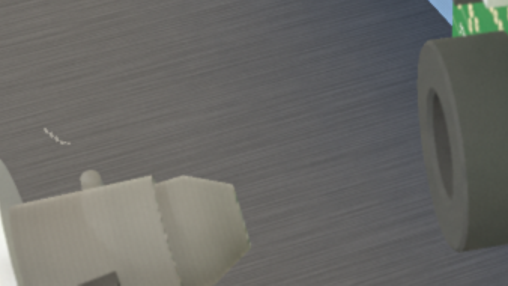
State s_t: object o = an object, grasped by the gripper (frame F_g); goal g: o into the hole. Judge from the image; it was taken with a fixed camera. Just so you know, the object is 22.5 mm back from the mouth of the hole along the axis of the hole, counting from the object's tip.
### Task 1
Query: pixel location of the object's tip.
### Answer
(241, 216)
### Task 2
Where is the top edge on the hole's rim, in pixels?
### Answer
(431, 92)
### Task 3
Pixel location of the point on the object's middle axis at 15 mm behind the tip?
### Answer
(99, 261)
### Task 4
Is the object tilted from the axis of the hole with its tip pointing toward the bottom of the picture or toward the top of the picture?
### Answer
up
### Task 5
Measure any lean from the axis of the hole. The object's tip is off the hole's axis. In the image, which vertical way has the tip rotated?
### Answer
Up
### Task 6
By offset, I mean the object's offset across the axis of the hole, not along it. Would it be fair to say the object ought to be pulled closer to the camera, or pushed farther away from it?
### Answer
pushed
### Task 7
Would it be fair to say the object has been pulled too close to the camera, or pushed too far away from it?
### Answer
pulled
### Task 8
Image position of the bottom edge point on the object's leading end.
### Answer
(251, 247)
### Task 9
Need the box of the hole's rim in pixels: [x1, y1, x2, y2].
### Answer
[427, 92, 452, 200]
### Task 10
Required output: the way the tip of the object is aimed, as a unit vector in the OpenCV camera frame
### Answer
[0.94, -0.28, 0.17]
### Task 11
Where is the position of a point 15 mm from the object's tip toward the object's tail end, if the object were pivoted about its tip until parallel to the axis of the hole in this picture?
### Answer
(94, 239)
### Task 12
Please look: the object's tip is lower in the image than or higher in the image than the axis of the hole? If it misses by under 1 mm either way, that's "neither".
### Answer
lower
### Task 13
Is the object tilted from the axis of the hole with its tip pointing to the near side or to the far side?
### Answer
near side
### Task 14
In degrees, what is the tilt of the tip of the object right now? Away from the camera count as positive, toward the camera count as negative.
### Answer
-7°
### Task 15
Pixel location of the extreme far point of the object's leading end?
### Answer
(242, 215)
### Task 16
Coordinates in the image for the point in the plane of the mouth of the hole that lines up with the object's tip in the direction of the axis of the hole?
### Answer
(454, 182)
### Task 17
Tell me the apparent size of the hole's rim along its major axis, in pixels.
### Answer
109
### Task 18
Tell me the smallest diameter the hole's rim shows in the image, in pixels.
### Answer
19
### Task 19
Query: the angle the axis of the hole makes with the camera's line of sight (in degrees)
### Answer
80
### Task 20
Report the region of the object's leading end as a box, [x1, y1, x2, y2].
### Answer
[232, 184, 251, 247]
